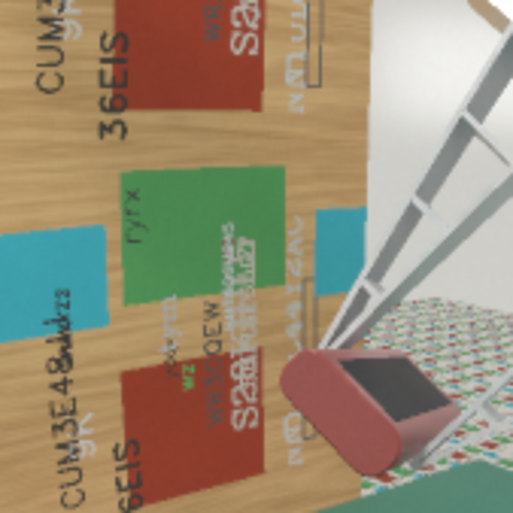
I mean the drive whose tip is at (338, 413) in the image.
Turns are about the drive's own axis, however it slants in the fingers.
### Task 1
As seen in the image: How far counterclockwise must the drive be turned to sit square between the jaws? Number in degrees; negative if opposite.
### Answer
-2

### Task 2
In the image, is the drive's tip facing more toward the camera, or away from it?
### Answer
Toward
